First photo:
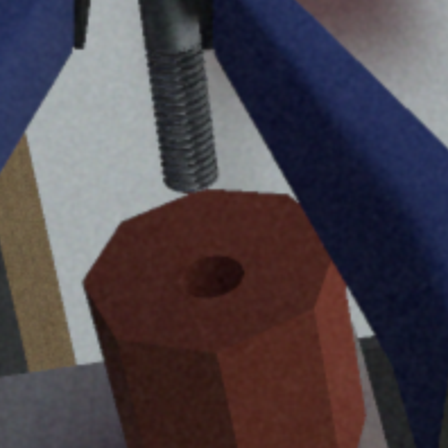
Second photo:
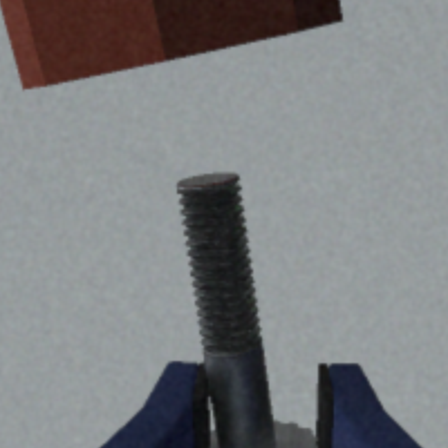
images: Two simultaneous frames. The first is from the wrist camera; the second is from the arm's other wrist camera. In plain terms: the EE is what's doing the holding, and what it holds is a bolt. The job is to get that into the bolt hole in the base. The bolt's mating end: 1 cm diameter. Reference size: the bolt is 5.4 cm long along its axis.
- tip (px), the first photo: x=191, y=179
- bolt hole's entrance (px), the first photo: x=212, y=276
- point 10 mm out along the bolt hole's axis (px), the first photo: x=202, y=230
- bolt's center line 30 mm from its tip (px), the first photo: x=170, y=21
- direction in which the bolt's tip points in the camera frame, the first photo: [0.13, 0.93, 0.34]
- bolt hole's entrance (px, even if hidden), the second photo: x=176, y=57
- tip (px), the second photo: x=207, y=178
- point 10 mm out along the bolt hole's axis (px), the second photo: x=192, y=129
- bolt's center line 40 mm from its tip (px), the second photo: x=244, y=422
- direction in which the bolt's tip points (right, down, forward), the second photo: [-0.13, -0.91, -0.39]
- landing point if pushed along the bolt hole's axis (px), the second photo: x=180, y=56
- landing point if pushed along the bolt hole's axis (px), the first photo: x=209, y=261

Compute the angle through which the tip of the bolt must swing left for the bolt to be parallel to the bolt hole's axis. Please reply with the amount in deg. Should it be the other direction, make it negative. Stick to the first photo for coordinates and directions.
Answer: -4

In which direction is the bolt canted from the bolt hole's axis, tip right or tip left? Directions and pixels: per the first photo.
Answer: left

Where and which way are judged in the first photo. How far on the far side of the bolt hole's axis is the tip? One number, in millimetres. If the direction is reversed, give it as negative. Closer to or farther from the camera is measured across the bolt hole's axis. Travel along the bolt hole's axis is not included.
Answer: +4.4

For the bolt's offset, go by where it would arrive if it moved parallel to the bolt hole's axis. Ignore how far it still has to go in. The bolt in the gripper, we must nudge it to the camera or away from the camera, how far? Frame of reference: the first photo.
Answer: To the camera, 4.4 mm.

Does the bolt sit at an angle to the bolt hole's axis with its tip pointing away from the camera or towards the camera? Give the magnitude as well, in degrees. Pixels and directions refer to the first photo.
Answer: towards, 2°

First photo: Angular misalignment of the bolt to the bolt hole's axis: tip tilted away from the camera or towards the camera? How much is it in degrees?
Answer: towards, 2°
